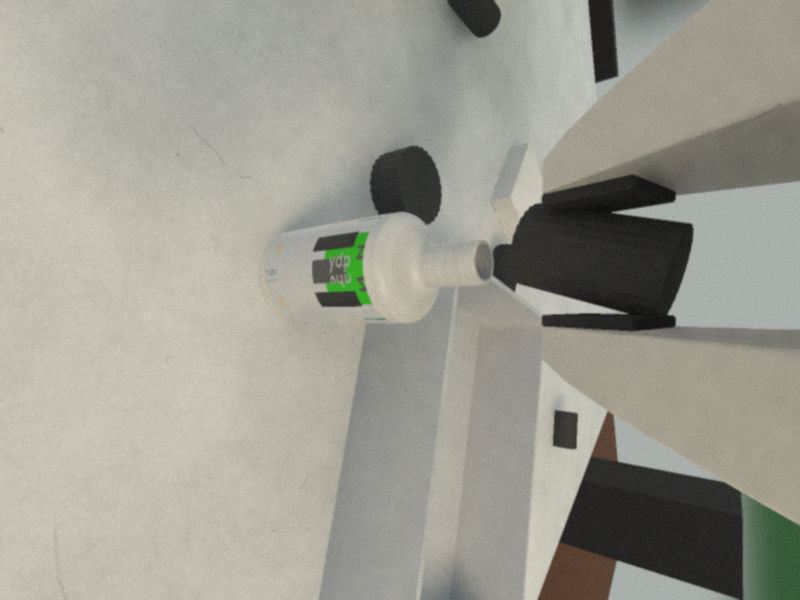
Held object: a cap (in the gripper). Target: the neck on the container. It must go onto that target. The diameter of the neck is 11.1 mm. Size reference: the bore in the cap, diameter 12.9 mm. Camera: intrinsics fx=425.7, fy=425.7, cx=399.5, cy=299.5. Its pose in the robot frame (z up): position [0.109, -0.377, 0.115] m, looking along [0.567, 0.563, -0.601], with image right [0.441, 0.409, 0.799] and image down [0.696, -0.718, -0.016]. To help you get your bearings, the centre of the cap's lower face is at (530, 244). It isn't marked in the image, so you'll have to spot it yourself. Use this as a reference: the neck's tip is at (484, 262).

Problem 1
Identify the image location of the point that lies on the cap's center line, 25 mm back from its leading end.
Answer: (650, 269)
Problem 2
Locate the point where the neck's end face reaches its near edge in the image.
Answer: (473, 263)
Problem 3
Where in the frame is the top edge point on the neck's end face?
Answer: (482, 239)
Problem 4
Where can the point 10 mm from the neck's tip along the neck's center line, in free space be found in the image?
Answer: (524, 259)
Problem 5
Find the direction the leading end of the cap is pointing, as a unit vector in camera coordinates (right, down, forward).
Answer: [-0.73, -0.27, 0.63]
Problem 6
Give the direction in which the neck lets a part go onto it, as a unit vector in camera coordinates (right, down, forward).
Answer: [-0.80, 0.02, 0.60]
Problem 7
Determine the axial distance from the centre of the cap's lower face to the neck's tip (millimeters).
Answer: 11.1 mm
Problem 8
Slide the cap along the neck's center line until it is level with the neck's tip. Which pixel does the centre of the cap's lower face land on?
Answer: (485, 249)
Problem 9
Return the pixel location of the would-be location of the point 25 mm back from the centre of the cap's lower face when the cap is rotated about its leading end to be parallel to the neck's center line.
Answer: (657, 232)
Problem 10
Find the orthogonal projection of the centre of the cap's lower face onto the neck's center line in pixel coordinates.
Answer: (529, 258)
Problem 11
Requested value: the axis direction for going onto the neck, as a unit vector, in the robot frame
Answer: [0.00, 0.00, -1.00]
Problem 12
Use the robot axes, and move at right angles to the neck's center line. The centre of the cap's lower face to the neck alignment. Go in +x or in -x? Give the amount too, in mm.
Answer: +x, 1.6 mm
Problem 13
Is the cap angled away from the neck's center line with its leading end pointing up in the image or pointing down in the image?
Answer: up
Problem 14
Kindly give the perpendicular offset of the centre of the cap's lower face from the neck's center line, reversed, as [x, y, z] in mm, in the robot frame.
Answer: [1.6, -3.0, 0.0]
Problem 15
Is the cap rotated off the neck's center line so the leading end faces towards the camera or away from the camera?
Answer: away
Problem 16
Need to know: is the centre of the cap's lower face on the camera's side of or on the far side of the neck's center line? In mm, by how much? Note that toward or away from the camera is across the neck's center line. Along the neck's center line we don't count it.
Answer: far side, 1.3 mm
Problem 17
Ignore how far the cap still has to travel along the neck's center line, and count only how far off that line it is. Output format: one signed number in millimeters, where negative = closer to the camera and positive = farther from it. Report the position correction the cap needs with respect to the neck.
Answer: -1.3
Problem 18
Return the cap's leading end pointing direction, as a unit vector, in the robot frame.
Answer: [-0.15, 0.25, -0.96]
